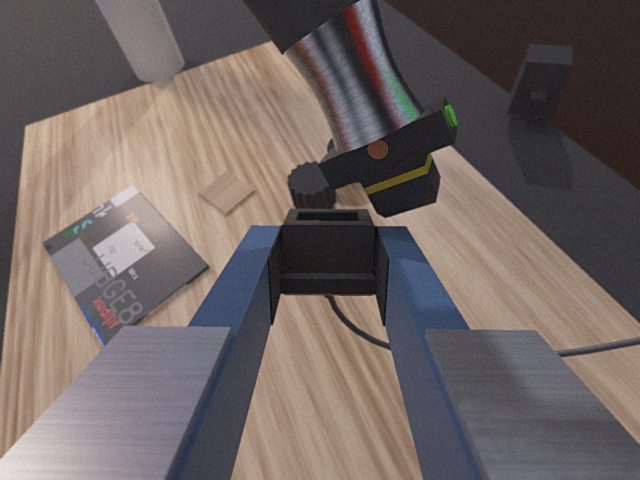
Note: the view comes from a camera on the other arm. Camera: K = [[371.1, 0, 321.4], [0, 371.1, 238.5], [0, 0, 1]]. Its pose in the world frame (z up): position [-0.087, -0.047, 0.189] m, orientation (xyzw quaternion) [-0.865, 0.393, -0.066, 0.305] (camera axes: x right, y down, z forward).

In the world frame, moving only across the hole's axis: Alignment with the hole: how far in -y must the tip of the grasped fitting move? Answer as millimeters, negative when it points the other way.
-23.2
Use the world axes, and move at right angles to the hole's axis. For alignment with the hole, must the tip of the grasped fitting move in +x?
no
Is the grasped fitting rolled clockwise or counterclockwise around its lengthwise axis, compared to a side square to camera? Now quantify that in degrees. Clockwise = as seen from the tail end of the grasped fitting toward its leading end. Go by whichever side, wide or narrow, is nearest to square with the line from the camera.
clockwise, 19 degrees
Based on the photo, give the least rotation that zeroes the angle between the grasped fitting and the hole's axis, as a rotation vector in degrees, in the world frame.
[11, 22, -16]
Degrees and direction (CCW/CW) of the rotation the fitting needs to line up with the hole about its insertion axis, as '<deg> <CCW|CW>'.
23 CCW
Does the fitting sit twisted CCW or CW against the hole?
It sits twisted 23° CW.
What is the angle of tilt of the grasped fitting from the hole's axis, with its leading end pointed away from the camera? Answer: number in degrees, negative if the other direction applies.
11
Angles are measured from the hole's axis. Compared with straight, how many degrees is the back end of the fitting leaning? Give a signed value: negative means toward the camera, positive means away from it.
-11°
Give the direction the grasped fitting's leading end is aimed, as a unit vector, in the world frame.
[-0.05, -0.58, -0.81]
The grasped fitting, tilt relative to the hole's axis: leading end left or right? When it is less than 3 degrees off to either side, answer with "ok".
right
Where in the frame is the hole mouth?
[328, 215]
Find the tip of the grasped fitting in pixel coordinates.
[412, 202]
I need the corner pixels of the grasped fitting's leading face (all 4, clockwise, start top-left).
[391, 203], [439, 187], [436, 202], [385, 218]
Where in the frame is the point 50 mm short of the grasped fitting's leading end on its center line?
[345, 64]
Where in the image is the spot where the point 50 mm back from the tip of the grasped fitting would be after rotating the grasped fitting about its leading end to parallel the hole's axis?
[424, 43]
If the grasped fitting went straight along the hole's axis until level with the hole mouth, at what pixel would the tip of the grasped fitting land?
[411, 218]
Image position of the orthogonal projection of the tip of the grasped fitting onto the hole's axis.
[328, 200]
